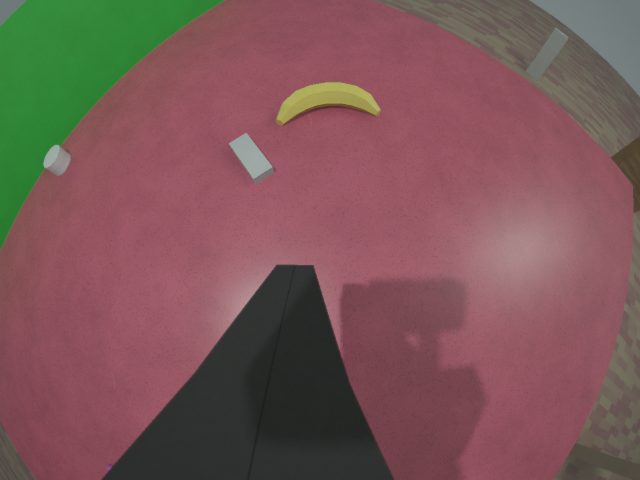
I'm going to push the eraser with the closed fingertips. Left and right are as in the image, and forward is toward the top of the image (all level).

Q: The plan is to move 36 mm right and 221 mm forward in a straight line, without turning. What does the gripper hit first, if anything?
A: Nothing
